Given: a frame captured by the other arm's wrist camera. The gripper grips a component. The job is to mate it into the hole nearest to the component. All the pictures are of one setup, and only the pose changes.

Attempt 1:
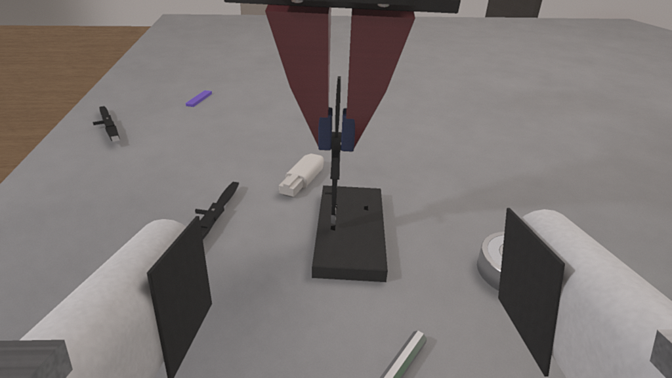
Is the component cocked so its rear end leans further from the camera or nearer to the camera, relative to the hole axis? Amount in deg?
0°

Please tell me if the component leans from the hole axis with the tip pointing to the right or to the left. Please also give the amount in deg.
0°

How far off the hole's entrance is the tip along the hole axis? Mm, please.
4.6 mm

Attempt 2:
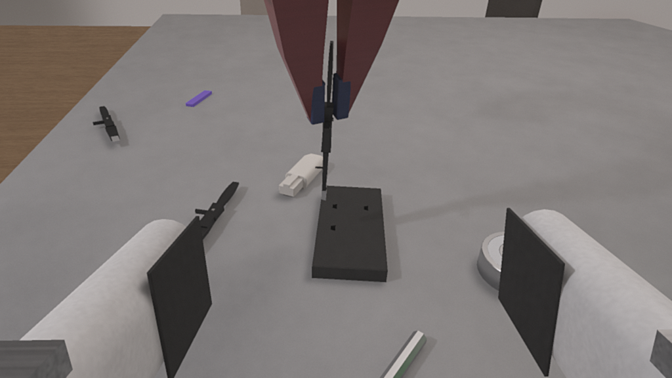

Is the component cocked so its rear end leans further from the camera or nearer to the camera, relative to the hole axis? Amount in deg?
nearer, 2°

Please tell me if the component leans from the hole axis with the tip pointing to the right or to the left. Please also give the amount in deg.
left, 1°

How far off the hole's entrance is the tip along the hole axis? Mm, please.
22.5 mm

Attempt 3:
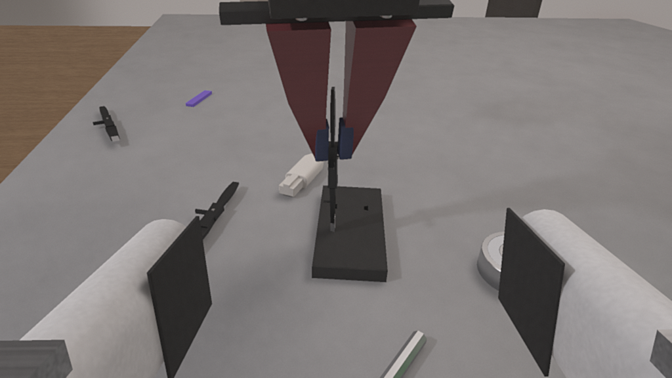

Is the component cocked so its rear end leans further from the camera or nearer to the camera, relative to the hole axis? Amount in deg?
nearer, 1°

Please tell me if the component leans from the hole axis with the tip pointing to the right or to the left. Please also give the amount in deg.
right, 2°

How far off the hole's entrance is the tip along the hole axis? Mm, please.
0.2 mm

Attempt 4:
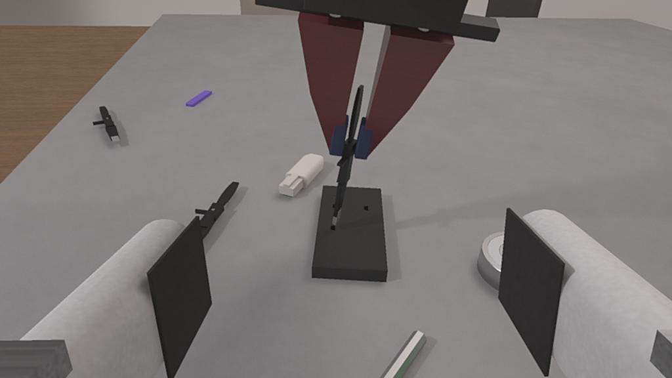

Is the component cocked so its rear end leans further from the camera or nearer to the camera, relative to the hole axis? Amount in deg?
nearer, 5°

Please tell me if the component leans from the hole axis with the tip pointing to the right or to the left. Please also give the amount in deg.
left, 6°

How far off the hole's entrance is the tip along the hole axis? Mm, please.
3.9 mm

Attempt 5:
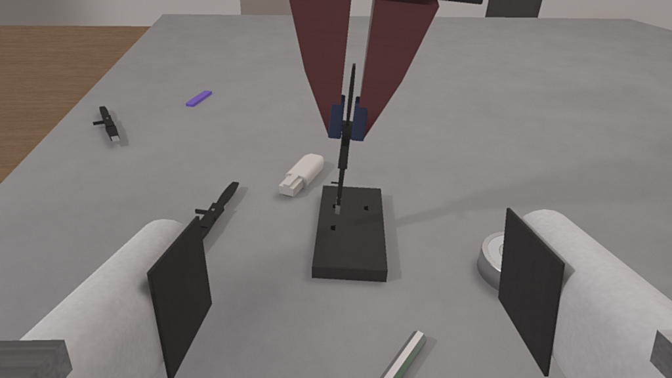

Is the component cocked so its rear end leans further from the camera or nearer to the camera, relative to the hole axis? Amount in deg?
0°

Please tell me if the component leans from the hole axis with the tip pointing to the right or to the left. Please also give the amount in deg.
left, 3°

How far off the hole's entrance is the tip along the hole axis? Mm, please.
11.4 mm

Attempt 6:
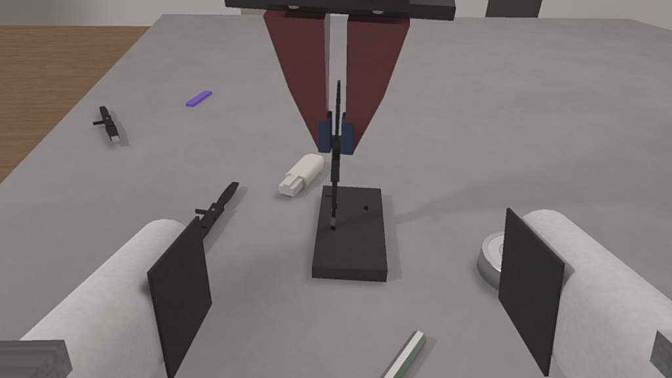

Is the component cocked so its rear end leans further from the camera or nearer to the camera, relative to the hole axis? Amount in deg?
further, 1°

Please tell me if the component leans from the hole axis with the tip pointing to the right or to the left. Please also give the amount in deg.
0°

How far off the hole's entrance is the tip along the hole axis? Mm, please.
1.8 mm
